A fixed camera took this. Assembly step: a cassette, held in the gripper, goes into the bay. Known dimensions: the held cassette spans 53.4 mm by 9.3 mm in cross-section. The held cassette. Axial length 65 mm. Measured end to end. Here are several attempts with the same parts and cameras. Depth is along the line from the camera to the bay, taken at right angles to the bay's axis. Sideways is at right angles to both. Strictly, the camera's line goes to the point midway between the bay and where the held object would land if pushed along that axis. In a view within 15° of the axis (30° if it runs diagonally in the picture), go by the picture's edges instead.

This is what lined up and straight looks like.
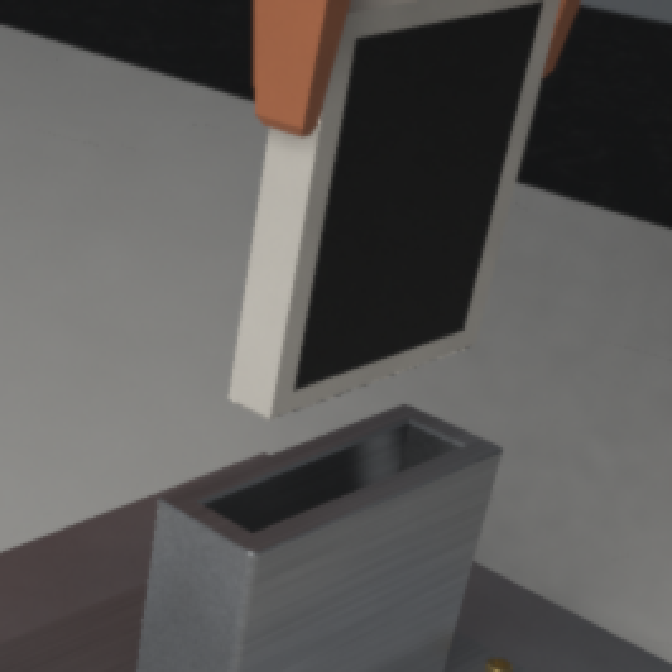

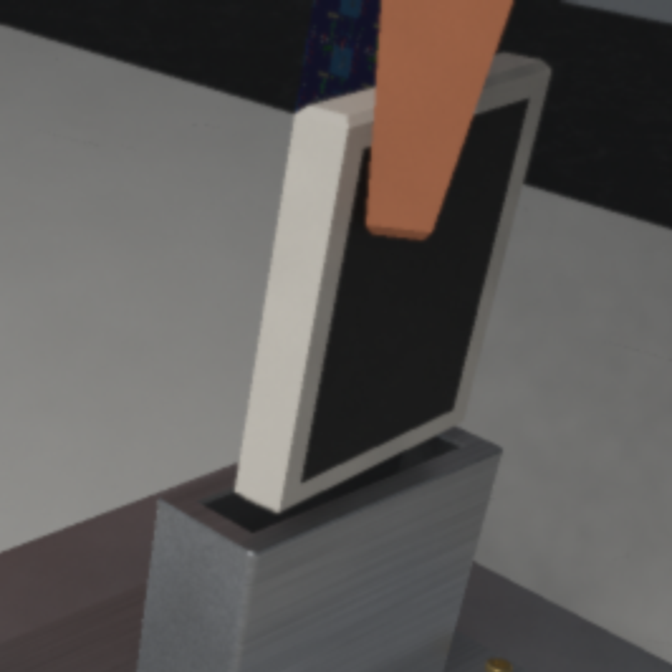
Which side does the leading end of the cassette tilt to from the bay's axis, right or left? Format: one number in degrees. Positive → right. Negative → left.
0
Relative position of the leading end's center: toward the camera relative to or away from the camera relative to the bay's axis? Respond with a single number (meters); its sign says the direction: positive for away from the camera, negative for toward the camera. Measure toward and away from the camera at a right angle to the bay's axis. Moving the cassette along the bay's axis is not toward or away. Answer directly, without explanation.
-0.005
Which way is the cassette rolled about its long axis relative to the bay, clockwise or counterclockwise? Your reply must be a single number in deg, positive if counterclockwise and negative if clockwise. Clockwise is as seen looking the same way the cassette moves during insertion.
+4
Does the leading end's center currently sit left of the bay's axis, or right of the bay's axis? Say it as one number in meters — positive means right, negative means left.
+0.002
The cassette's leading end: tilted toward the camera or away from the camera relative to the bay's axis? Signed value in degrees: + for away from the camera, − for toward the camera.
0
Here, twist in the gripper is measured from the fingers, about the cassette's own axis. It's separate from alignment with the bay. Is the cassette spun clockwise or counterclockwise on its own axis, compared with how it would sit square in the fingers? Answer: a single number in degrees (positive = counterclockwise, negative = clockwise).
-31
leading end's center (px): (352, 461)
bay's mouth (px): (336, 472)
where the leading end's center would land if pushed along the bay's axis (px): (347, 485)

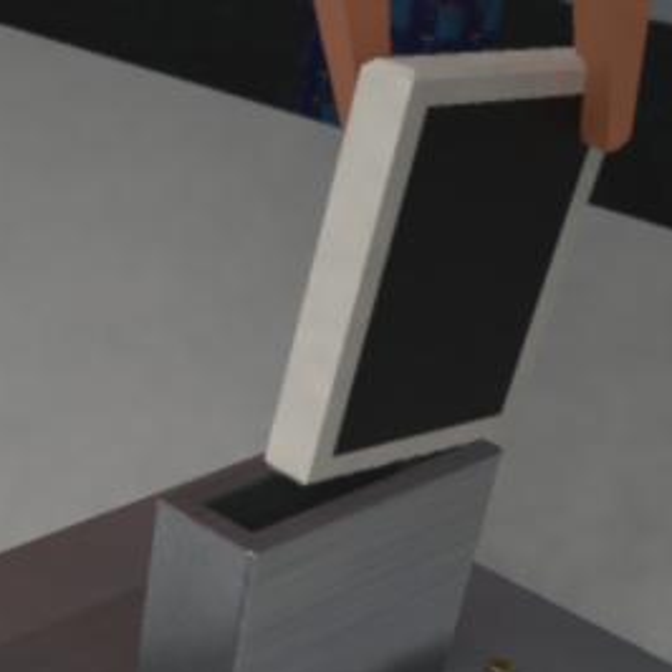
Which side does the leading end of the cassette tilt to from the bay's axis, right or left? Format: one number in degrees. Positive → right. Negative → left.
-4
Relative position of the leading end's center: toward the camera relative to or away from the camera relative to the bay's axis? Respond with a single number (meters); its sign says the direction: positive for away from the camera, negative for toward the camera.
-0.007
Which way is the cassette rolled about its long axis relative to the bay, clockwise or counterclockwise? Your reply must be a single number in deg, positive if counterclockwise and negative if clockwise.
-2
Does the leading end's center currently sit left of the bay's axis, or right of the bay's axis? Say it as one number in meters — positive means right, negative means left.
+0.008
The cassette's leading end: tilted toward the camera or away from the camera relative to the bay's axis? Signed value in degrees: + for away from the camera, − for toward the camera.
-4
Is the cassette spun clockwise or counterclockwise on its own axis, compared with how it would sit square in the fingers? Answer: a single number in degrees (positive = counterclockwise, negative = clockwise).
+31
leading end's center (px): (390, 451)
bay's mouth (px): (336, 472)
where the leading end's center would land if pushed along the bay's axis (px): (380, 498)

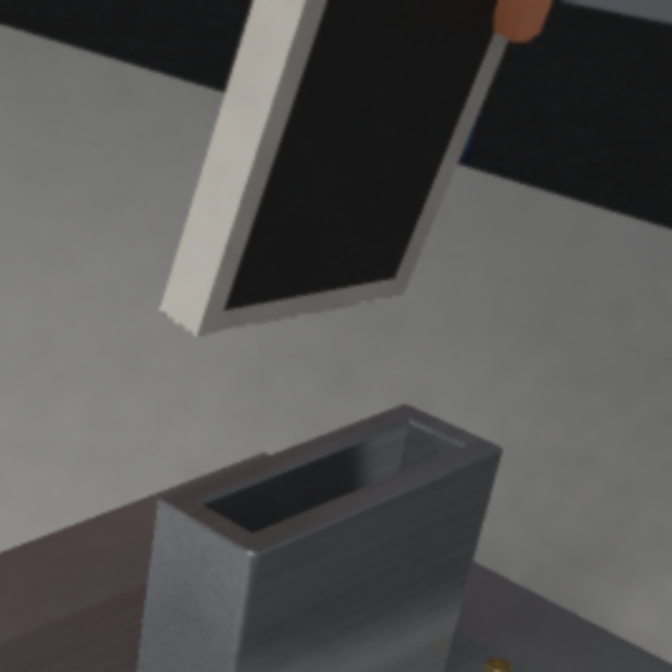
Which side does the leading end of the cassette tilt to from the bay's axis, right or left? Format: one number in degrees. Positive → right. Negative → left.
-10
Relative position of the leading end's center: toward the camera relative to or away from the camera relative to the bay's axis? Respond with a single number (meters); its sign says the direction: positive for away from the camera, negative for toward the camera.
+0.006
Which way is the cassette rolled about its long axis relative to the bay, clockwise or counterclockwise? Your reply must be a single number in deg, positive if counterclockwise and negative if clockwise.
-1
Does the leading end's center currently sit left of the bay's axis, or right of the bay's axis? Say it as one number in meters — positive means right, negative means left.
-0.014
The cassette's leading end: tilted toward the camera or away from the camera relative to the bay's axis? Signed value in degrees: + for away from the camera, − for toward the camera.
+1
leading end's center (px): (284, 307)
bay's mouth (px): (336, 472)
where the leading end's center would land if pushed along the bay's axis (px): (261, 445)

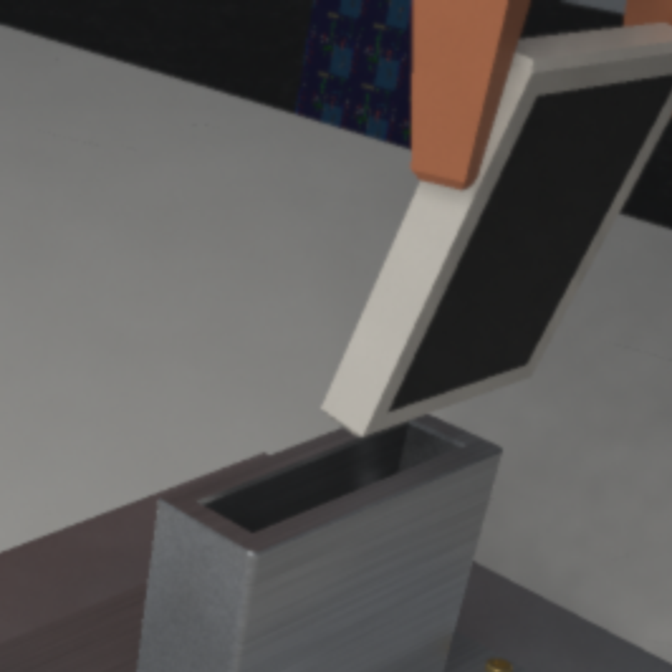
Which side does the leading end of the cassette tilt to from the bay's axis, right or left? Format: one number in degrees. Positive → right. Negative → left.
-11
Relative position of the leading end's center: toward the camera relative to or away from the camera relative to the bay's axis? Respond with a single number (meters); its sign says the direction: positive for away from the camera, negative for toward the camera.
+0.013
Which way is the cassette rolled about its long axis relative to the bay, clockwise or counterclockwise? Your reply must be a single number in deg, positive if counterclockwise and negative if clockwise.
+3
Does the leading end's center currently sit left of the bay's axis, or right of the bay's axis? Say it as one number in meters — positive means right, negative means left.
+0.013
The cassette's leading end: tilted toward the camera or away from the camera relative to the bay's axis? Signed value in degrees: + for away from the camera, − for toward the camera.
+2
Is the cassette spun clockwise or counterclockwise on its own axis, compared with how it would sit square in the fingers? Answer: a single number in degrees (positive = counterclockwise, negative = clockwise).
0
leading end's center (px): (427, 398)
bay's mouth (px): (336, 472)
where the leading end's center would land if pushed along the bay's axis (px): (415, 452)

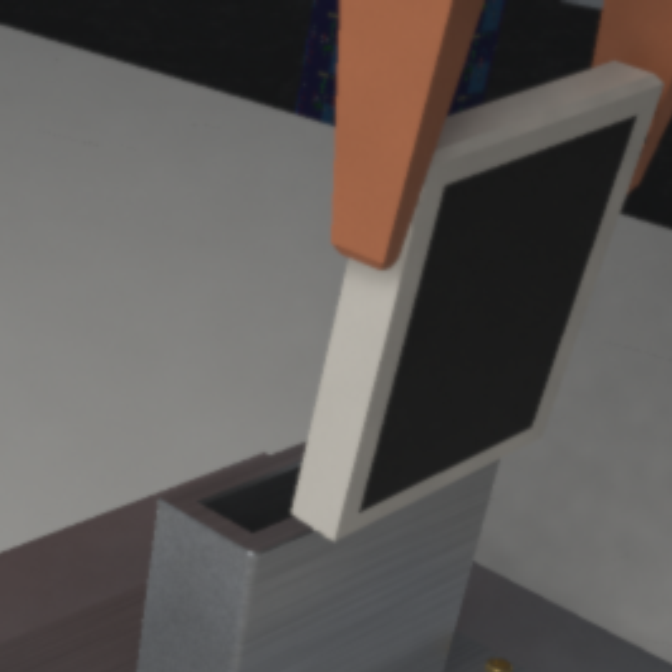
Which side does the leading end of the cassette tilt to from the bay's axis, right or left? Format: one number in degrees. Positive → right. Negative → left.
-2
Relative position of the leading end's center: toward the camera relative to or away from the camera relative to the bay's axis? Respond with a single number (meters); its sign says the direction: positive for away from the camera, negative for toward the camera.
-0.011
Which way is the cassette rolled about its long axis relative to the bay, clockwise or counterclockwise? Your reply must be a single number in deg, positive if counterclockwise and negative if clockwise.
0
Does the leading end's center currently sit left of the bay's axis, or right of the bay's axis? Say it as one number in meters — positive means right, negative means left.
+0.014
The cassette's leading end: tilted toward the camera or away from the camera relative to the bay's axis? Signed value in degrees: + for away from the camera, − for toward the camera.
+6
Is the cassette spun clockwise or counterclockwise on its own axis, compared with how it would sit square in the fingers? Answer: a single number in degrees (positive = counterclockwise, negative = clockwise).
0
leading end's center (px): (419, 480)
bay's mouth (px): (336, 472)
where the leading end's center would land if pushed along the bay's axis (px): (411, 514)

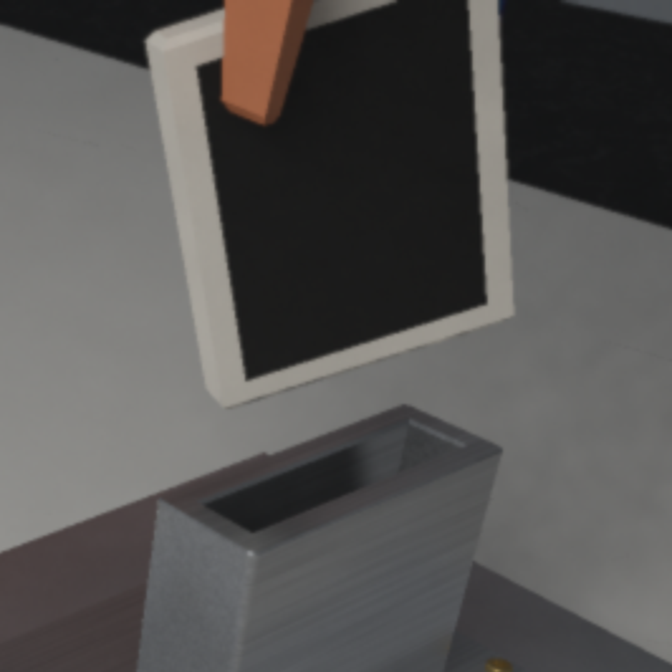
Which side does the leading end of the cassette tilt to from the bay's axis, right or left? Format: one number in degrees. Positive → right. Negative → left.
+15
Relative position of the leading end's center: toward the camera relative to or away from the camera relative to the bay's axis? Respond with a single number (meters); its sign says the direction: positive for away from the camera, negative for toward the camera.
+0.009
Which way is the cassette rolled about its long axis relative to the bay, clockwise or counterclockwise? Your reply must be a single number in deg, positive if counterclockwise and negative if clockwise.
-26
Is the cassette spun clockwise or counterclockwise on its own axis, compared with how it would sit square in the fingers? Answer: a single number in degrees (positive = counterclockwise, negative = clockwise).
-27
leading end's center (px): (358, 359)
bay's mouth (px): (336, 472)
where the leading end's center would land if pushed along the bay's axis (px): (339, 450)

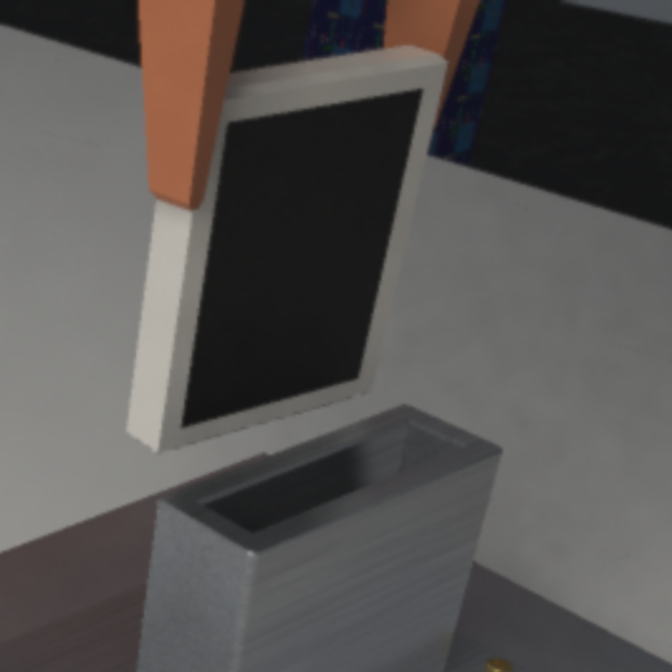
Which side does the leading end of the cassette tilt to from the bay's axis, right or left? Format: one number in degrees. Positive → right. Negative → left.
-1
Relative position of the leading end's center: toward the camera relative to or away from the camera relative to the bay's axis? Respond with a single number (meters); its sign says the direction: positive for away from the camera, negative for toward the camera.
+0.015
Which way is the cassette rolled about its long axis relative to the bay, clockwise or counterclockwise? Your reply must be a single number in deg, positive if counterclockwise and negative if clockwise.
-5
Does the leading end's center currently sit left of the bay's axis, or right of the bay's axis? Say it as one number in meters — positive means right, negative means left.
-0.017
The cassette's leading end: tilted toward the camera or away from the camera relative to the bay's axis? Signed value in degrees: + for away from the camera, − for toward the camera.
+1
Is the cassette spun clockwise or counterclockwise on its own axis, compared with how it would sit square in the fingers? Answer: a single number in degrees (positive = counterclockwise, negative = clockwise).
-5
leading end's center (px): (251, 416)
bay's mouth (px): (336, 472)
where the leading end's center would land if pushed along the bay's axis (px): (250, 423)
